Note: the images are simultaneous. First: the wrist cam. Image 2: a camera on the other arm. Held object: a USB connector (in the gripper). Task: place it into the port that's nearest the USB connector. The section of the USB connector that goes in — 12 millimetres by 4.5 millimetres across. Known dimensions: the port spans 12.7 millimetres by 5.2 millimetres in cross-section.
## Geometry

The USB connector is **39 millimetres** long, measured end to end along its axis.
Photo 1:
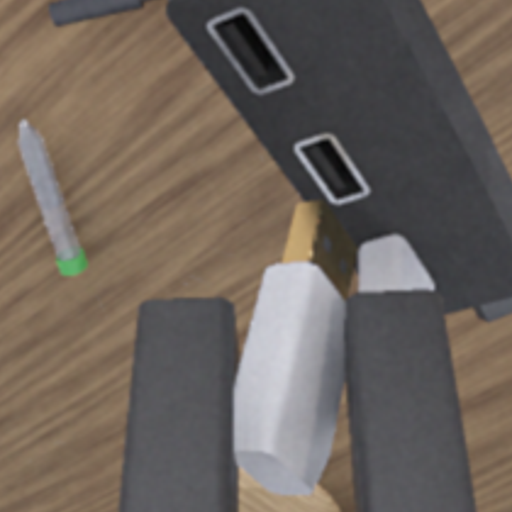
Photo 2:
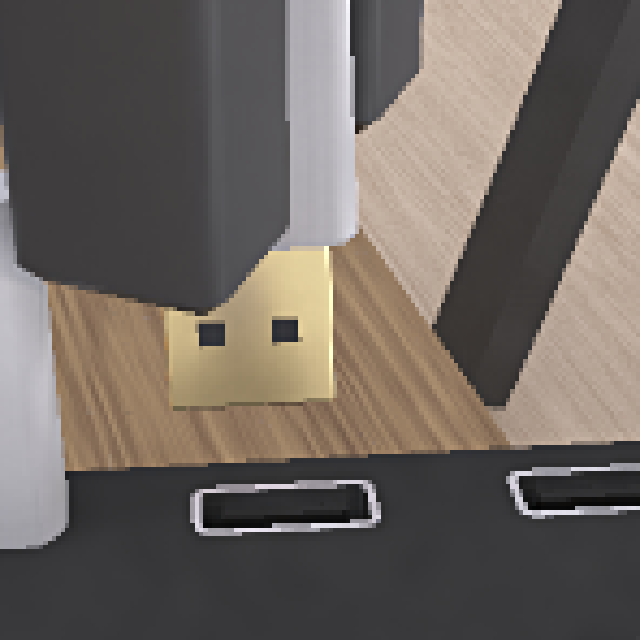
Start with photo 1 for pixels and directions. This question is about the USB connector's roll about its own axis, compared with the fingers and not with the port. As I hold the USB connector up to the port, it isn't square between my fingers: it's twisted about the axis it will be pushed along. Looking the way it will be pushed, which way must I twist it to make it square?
Clockwise
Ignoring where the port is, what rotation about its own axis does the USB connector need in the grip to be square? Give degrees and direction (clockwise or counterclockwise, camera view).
27° clockwise
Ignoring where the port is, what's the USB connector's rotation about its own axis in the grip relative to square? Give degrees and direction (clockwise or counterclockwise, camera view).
27° counterclockwise
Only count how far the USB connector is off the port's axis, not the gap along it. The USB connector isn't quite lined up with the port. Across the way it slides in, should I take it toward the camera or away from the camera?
toward
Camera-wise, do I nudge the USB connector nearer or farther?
nearer
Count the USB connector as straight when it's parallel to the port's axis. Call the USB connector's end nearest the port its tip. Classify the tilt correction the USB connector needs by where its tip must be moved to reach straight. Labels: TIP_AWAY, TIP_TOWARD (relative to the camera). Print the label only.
TIP_AWAY
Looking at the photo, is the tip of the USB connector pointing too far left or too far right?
It's pointing too far right.
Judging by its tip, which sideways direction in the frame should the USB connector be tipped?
Left
